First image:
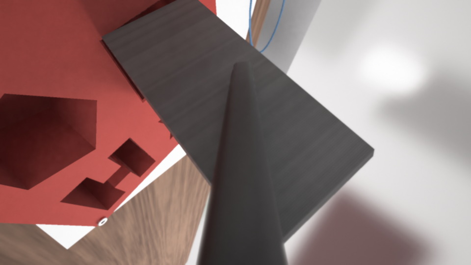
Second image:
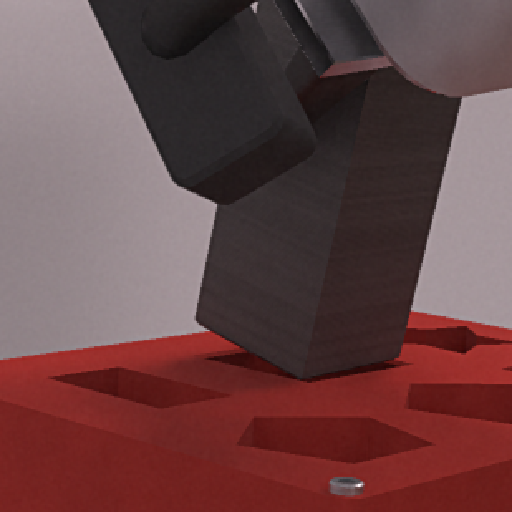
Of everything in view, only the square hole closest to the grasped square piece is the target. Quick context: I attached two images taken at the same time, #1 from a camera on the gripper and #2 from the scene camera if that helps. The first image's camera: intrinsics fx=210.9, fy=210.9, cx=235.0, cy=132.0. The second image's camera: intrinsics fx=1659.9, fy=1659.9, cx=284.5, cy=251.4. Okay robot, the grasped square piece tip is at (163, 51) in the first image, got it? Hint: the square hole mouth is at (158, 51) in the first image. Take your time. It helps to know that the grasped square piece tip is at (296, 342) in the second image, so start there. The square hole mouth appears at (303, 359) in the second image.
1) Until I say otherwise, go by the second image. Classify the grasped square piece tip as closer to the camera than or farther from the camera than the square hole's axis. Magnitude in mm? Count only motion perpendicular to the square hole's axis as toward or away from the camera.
2.6 mm closer
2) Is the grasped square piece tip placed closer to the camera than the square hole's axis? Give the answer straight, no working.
Yes
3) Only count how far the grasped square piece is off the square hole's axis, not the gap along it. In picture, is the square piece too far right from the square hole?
No
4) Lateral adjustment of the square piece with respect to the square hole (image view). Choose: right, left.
Right
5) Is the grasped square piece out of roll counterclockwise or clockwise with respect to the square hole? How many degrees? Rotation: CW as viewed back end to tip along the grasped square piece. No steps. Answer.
1.1° counterclockwise
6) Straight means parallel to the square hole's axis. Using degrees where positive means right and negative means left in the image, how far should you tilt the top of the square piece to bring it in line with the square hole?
-9.1°
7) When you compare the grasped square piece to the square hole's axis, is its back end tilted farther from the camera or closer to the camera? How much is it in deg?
10.2° closer
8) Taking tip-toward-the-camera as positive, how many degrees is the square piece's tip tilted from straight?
-10.2 degrees
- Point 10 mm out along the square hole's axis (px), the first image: (172, 60)
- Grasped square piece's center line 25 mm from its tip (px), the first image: (191, 82)
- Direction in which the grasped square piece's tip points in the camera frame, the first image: [-0.63, -0.70, 0.35]
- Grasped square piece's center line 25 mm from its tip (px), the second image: (315, 257)
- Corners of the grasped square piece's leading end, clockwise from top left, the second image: (199, 325), (293, 308), (392, 359), (300, 380)
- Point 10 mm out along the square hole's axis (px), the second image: (305, 324)
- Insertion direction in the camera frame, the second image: [-0.05, 0.99, 0.13]
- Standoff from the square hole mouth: 5.2 mm
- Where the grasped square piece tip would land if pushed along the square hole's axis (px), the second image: (295, 361)
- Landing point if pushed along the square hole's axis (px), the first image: (156, 46)
